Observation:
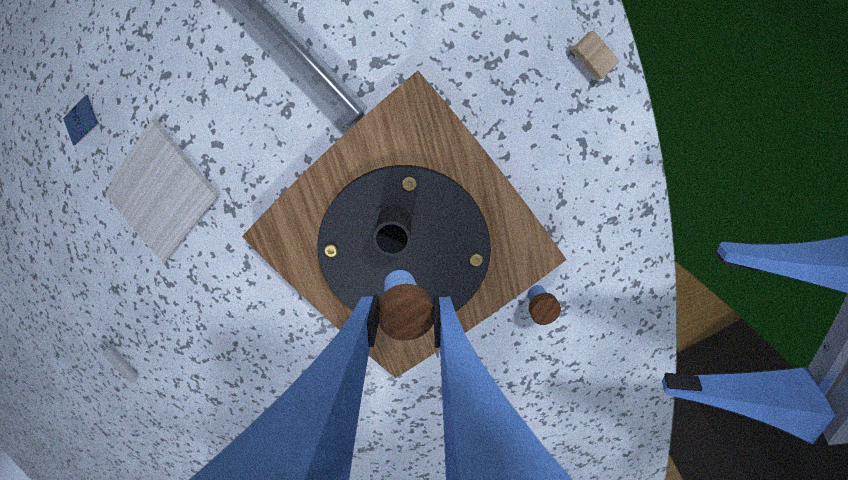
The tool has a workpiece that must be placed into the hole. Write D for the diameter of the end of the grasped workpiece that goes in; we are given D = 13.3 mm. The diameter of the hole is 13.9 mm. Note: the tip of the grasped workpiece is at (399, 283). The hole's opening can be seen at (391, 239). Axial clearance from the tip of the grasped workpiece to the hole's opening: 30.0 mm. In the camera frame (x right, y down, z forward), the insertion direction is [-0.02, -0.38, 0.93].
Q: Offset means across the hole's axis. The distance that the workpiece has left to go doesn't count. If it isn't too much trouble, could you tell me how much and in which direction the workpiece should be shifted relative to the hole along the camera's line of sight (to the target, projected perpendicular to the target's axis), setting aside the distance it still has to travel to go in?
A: 5.2 mm toward the camera
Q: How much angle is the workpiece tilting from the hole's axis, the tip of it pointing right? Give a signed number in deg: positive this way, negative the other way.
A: -9
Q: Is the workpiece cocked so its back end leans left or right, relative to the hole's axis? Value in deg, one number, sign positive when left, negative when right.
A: -9
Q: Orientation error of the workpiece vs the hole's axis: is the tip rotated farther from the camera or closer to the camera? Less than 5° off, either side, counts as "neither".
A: neither
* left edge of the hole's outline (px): (376, 237)
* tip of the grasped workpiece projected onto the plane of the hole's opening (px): (402, 251)
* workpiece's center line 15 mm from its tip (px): (404, 305)
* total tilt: 9°
